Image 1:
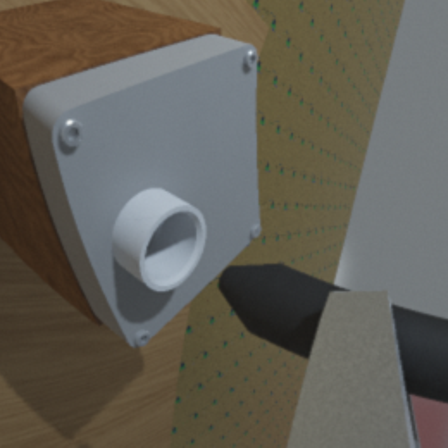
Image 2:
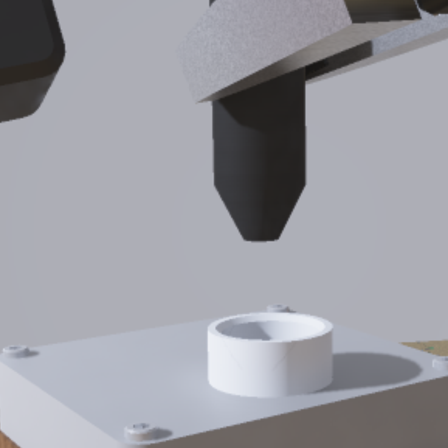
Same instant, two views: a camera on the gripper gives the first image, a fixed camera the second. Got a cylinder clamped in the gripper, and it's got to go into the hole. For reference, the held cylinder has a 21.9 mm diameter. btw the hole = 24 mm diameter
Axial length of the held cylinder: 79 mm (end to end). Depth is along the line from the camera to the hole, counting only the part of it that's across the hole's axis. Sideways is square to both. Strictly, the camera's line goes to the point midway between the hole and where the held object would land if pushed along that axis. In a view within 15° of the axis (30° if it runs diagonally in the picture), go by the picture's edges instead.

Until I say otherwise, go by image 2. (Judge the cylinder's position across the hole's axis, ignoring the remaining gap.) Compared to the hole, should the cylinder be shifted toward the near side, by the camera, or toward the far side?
Toward the far side, 3 mm.
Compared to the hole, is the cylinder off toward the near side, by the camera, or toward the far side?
Toward the near side, 3 mm.
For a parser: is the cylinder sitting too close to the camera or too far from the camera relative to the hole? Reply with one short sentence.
It is too close to the camera.
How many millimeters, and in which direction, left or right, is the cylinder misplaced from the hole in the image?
2 mm, left
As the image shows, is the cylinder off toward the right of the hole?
No
